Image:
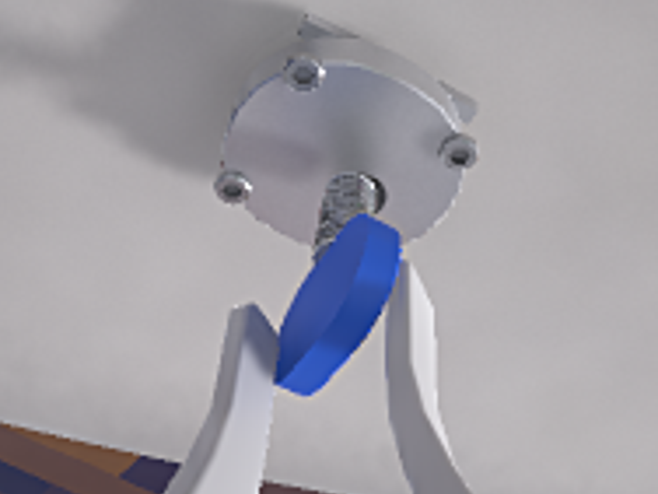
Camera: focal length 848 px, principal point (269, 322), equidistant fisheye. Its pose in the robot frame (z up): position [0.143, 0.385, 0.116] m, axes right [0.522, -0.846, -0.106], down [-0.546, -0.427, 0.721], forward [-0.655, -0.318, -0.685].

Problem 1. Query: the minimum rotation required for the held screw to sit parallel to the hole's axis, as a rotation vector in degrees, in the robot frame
[3, 2, 0]
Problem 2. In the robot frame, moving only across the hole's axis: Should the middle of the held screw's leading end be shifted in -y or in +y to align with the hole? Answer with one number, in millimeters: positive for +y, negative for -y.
-2.8
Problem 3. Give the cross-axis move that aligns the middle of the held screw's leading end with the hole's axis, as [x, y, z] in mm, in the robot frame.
[-2.2, -2.8, 0.0]
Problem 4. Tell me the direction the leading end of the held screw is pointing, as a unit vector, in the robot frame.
[0.04, -0.05, -1.00]
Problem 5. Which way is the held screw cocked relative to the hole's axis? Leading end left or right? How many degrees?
Right, 4°
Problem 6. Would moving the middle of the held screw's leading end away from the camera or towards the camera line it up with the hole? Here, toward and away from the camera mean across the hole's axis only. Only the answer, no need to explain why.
Away
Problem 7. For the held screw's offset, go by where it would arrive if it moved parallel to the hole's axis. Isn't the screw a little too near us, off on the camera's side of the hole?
Yes
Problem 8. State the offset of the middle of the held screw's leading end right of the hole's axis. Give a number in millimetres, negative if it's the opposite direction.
-1.1
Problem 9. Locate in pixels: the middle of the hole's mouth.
(358, 196)
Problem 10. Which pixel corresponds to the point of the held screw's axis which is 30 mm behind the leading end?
(327, 338)
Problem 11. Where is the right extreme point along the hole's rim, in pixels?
(386, 197)
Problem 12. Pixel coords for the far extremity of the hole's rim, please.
(357, 218)
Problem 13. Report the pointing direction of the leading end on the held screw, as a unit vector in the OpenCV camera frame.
[0.17, -0.72, 0.68]
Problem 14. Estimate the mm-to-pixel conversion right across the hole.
6.4
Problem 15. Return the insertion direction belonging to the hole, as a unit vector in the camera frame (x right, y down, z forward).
[0.11, -0.72, 0.69]
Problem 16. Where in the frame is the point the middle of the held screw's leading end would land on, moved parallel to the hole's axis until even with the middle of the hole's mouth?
(351, 178)
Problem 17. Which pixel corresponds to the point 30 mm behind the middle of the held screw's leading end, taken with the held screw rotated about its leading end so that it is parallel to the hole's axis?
(342, 339)
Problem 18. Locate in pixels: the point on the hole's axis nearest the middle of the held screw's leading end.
(357, 210)
